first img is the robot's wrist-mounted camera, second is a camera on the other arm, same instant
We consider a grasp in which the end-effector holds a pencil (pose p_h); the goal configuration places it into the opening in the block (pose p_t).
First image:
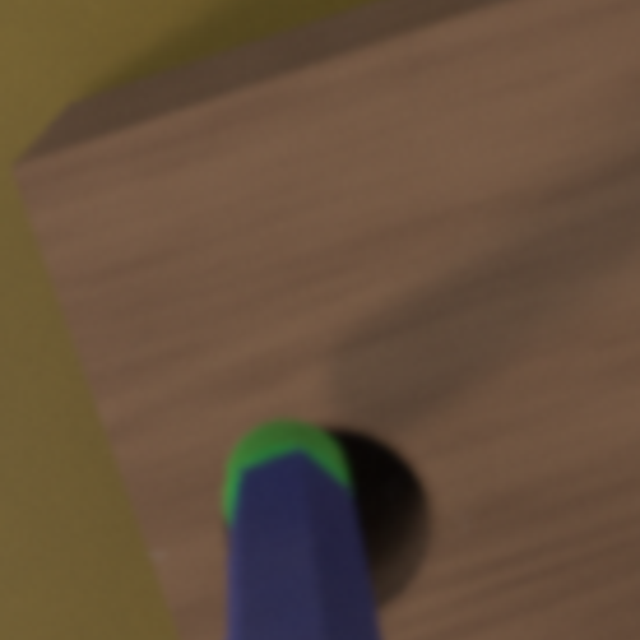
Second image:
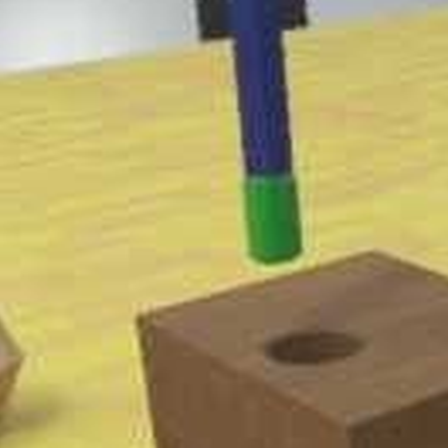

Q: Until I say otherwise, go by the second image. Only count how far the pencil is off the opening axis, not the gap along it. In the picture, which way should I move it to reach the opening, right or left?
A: right
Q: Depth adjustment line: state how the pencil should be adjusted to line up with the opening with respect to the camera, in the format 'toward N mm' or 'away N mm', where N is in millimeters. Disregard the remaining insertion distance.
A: toward 5.9 mm
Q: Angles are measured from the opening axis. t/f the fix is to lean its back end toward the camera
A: true
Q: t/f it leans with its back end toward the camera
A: false
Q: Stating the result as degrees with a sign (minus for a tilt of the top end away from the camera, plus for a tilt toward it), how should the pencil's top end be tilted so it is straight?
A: +4°
